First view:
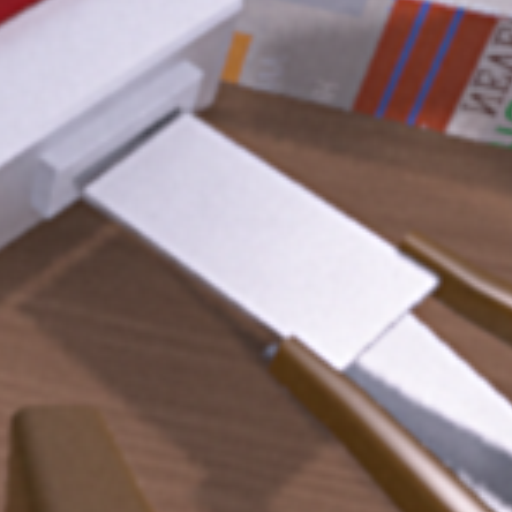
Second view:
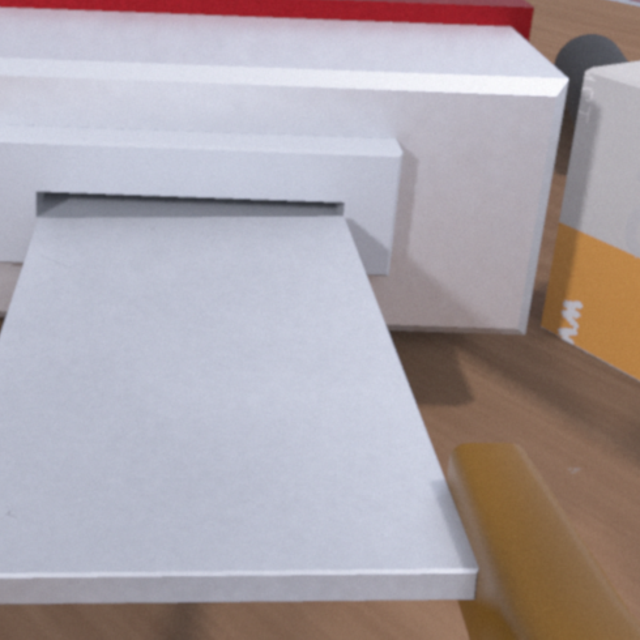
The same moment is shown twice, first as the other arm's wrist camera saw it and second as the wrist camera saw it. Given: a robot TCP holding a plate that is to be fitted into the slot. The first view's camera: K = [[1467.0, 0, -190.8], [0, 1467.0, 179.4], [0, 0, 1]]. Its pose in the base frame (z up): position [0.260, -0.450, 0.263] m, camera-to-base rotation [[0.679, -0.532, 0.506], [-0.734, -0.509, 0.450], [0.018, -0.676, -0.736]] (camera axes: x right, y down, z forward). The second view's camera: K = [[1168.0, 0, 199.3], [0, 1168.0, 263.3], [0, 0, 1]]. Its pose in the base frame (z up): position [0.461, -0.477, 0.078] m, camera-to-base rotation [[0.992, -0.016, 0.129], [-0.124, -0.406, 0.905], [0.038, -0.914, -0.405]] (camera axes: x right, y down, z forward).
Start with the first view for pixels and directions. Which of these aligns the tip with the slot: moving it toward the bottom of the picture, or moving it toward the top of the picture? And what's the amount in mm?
up, 1 mm

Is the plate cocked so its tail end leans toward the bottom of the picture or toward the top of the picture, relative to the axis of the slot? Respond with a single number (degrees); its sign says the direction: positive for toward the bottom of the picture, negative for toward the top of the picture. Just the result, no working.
-2

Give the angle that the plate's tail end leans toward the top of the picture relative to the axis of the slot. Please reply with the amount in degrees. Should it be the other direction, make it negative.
2

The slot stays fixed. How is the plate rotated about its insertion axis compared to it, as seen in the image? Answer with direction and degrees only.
counterclockwise 2 degrees

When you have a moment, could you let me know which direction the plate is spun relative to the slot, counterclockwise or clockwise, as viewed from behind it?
Counterclockwise

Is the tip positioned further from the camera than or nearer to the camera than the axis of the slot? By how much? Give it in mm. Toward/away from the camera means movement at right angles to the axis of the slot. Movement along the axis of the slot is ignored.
further, 1 mm

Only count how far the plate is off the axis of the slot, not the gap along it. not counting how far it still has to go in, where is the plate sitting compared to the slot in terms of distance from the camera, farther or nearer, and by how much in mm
farther, 1 mm

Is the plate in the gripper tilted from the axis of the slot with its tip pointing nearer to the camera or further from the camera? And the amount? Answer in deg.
further, 1°
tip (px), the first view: [135, 153]
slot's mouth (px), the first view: [127, 144]
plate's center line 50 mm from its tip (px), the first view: [322, 283]
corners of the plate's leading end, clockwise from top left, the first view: [82, 189], [186, 112], [184, 119], [81, 196]
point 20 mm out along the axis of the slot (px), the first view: [197, 196]
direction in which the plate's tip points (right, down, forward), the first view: [-0.66, -0.54, 0.53]
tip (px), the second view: [191, 226]
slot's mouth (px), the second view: [190, 209]
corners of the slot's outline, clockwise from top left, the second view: [35, 191], [344, 202], [342, 228], [36, 217]
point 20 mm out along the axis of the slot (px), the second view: [188, 281]
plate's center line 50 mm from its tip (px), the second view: [197, 456]
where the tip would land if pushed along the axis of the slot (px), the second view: [191, 218]
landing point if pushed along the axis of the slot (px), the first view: [127, 147]
